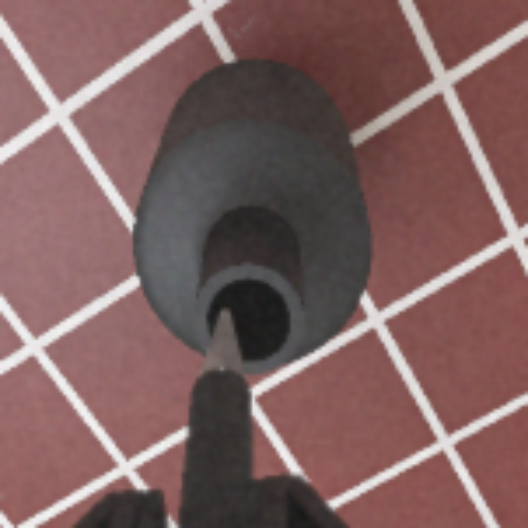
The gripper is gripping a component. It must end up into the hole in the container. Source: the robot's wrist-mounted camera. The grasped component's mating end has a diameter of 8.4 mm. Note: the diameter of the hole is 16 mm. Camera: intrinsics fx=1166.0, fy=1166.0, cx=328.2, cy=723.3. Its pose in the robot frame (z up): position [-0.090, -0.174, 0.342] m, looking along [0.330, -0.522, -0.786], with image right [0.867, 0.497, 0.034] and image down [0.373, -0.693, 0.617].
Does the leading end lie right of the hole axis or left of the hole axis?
Left
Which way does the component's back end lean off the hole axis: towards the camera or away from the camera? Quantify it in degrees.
Towards, 2 degrees
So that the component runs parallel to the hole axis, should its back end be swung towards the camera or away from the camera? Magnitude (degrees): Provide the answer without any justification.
Away, 2 degrees
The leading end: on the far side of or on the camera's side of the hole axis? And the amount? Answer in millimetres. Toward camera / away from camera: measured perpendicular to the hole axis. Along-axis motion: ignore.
Camera's side, 5.3 mm
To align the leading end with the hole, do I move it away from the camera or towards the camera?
Away
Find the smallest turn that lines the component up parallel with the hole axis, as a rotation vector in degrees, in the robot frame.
[2, 0, 0]
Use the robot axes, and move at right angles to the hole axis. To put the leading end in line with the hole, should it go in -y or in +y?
-y
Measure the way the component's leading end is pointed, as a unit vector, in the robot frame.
[-0.01, -0.04, -1.00]
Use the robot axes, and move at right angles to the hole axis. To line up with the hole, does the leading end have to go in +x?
Yes
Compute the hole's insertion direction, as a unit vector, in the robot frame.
[0.00, 0.00, -1.00]
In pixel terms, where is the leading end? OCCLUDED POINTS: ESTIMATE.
[225, 314]
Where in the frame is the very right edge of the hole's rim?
[290, 326]
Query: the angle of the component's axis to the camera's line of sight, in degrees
17 degrees
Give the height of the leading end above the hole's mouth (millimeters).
12.7 mm
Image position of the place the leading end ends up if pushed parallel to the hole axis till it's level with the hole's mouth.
[227, 290]
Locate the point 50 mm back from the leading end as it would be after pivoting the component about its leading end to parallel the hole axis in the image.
[213, 431]
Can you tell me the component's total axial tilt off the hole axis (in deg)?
2 degrees
